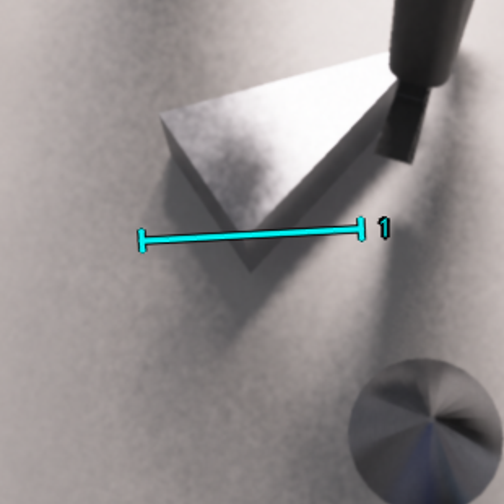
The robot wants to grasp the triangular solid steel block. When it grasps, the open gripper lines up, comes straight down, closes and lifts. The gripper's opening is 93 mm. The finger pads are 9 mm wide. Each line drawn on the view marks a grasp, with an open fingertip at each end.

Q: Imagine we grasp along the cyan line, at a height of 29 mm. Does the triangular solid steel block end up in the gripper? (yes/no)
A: no
